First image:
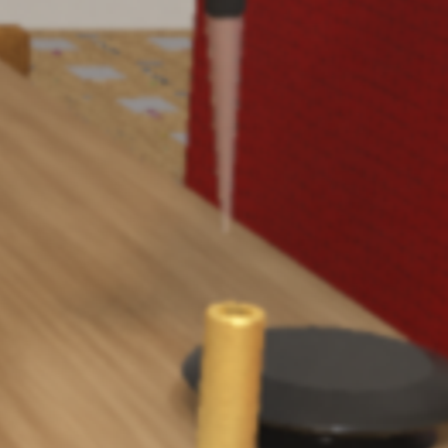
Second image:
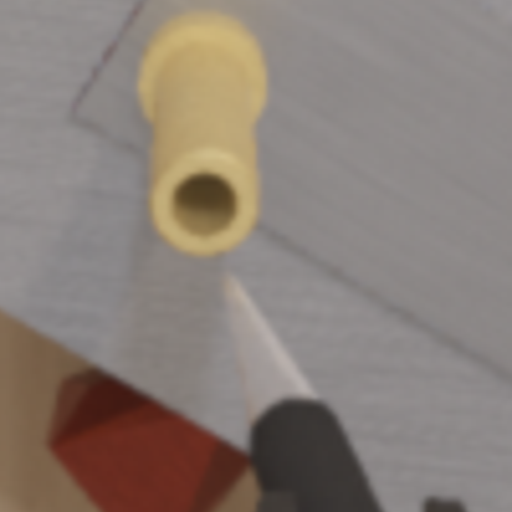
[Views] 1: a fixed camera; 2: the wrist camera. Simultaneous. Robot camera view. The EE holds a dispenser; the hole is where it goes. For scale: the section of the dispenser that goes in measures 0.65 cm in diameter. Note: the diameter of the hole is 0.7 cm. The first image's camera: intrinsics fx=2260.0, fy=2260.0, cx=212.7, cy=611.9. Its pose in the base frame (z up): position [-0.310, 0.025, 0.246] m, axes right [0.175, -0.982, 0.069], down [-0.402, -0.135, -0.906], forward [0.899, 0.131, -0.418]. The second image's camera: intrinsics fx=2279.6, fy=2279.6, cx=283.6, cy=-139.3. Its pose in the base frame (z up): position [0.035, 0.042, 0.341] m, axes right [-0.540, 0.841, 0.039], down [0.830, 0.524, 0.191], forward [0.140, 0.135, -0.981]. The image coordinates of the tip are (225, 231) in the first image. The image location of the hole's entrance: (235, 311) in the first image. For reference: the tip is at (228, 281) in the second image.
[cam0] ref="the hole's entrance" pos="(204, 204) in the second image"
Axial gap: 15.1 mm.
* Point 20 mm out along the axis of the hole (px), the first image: (243, 208)
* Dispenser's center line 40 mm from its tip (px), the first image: (224, 19)
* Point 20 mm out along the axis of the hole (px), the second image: (205, 276)
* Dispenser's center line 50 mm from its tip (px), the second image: (312, 484)
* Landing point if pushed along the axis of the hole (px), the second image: (226, 226)
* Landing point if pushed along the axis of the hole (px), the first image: (219, 308)

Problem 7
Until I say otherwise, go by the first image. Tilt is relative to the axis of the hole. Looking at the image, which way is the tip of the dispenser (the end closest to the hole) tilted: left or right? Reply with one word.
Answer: right

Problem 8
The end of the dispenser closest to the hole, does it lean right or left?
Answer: It leans right.

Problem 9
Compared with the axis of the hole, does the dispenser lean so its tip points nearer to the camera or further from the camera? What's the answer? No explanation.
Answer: Further

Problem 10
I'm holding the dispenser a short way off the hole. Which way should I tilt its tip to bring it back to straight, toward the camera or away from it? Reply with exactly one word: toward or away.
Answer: toward

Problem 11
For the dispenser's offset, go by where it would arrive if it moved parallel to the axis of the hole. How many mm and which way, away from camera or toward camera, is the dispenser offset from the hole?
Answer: 1.3 mm away from the camera.

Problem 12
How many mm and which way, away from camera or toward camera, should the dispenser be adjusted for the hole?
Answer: 1.3 mm toward the camera.
